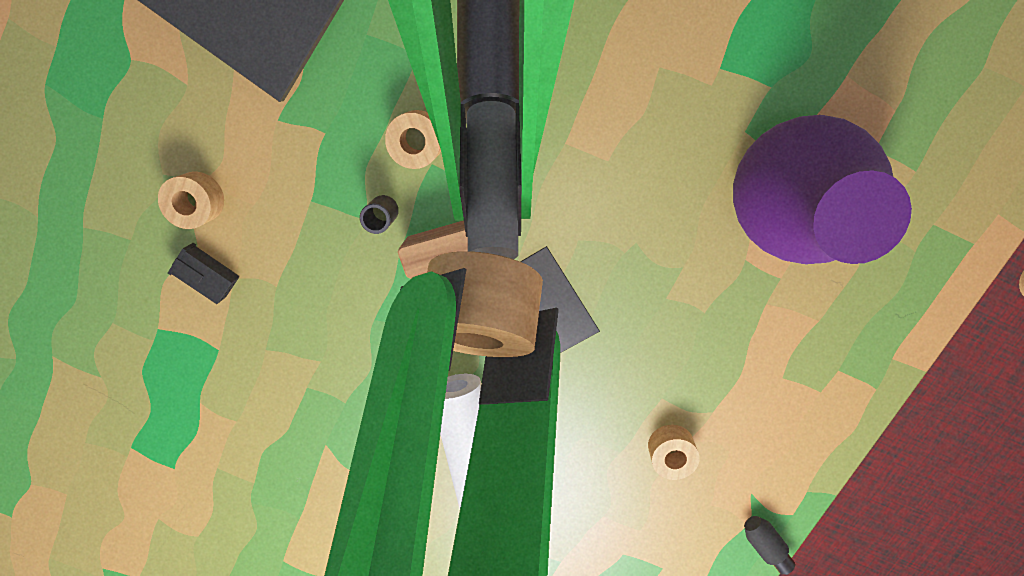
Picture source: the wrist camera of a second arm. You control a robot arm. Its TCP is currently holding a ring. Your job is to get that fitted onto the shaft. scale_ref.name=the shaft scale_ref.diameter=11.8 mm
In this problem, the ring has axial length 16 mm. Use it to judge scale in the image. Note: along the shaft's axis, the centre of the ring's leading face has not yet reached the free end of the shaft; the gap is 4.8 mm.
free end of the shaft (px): [493, 255]
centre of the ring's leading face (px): [485, 273]
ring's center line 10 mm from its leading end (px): [479, 315]
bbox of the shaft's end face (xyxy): [467, 246, 518, 262]
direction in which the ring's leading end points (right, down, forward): [0.13, -0.94, 0.32]
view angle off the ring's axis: 70°
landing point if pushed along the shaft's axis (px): [485, 253]

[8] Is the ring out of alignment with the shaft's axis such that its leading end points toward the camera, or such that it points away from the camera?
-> away

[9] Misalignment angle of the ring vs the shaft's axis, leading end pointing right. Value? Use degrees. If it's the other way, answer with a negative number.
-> +9

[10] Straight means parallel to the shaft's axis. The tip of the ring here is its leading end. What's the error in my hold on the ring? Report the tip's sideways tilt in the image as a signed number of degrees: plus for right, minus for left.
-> 9°
